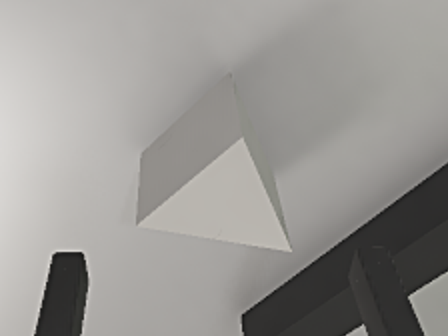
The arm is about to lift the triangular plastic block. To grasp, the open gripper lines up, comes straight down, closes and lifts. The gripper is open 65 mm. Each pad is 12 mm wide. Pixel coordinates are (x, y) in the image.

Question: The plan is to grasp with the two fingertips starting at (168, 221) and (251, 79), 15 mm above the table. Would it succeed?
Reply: Yes
